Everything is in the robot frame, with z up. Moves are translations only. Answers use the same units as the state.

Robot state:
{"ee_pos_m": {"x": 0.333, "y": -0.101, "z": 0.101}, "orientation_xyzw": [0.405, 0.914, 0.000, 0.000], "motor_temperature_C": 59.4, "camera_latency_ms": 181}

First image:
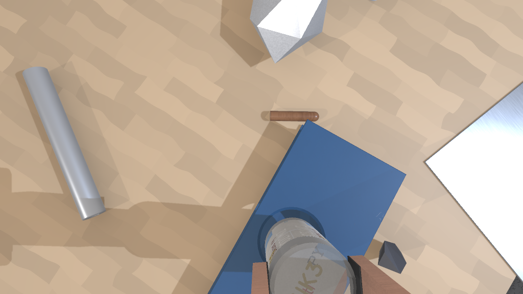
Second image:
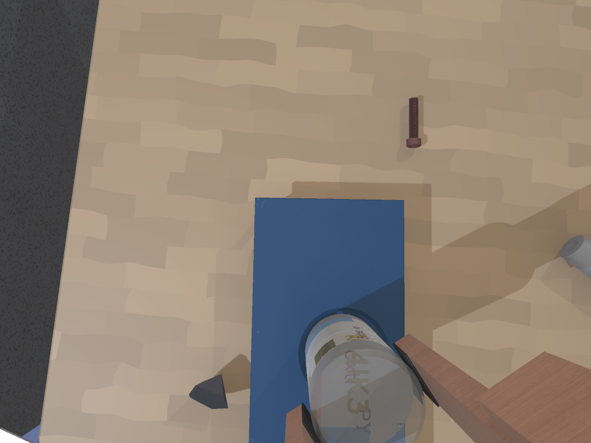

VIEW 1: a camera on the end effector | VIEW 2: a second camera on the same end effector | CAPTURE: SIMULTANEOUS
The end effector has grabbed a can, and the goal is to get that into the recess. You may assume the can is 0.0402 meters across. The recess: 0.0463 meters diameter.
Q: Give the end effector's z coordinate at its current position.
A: 0.101 m

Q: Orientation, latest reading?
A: [0.405, 0.914, 0.000, 0.000]
